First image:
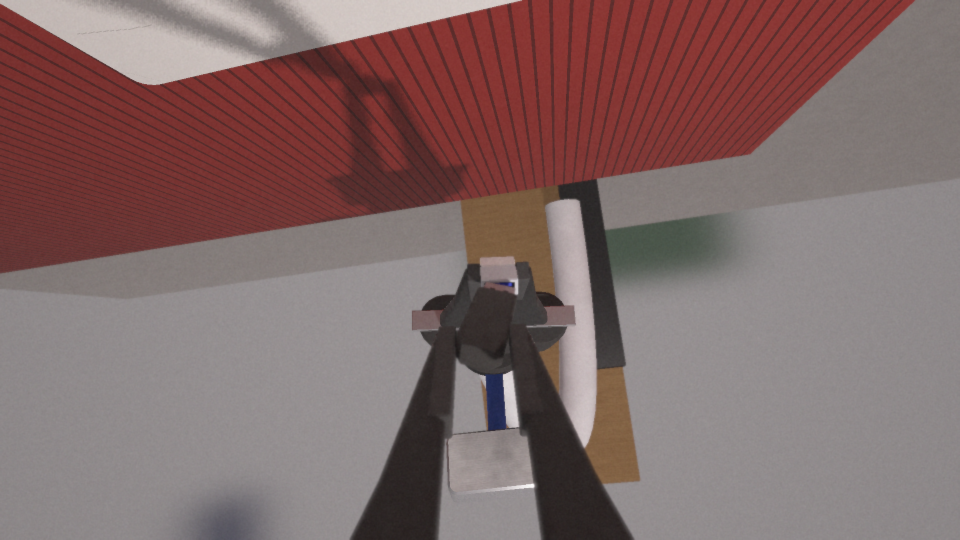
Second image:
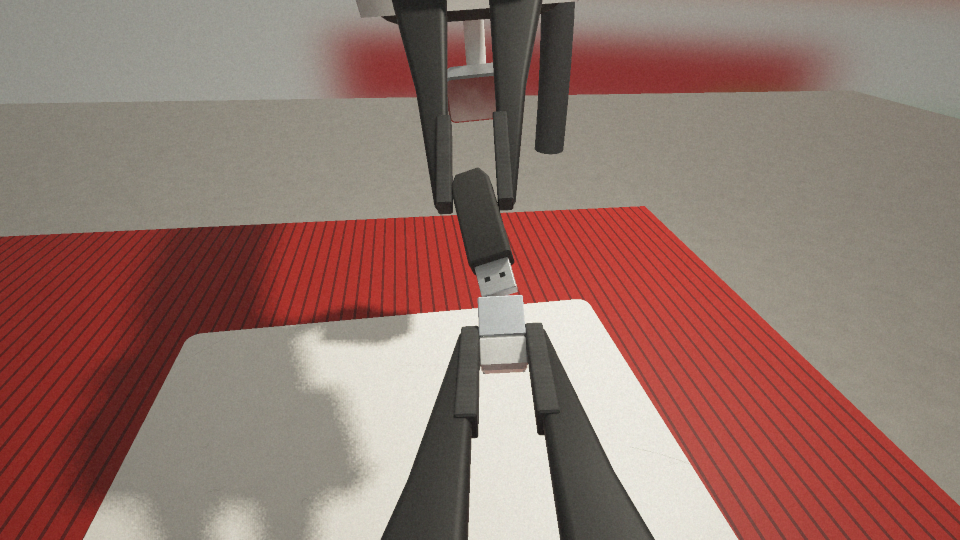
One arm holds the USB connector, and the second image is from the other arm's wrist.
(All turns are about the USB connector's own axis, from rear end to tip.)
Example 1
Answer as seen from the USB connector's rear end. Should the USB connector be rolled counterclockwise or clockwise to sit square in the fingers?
counterclockwise
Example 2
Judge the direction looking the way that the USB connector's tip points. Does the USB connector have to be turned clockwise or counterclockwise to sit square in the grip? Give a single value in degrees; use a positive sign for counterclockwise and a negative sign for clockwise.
+10.6
